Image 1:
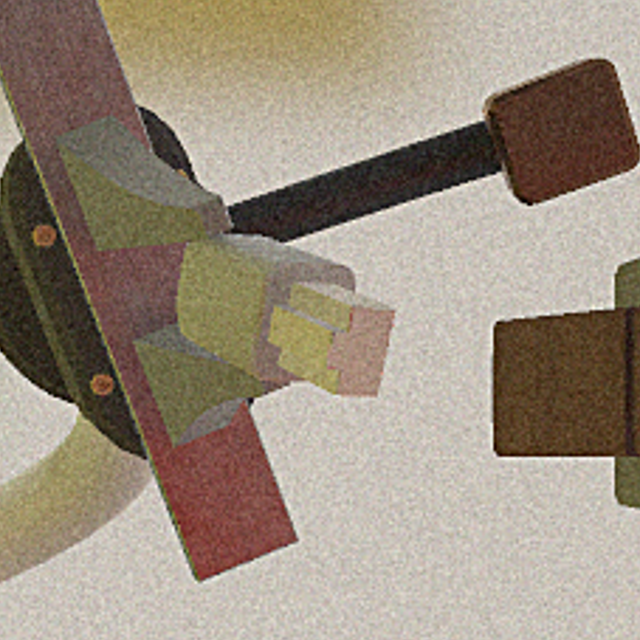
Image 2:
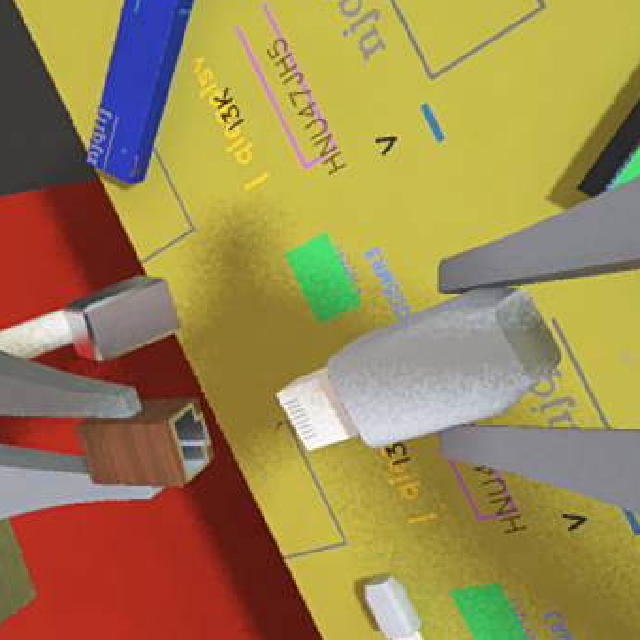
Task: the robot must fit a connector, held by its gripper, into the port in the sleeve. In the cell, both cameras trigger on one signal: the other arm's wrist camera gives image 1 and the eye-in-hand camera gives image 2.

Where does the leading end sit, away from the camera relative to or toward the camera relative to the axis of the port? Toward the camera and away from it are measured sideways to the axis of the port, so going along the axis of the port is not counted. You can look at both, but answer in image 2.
toward
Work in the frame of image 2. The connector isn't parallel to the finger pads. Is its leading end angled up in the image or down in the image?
down
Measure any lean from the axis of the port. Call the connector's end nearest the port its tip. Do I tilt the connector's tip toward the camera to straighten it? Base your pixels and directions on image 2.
Yes.
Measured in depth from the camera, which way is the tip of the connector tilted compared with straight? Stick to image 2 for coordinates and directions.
Away from the camera
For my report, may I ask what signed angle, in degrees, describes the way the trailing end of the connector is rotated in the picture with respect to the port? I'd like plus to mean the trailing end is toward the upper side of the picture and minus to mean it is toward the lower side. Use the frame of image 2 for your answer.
+13°
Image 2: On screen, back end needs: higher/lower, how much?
Lower, 13°
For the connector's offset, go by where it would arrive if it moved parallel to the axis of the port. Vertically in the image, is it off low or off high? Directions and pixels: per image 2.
High
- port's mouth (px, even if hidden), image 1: (534, 390)
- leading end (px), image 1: (366, 352)
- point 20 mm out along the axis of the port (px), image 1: (398, 396)
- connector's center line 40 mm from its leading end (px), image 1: (221, 285)
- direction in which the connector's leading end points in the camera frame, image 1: [0.32, 0.32, -0.89]
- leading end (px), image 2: (301, 414)
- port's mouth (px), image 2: (190, 441)
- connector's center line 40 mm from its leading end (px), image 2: (503, 343)
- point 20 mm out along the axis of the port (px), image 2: (278, 441)
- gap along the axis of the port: 26.6 mm
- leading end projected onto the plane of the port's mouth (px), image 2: (179, 418)
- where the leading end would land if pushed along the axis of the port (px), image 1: (541, 336)
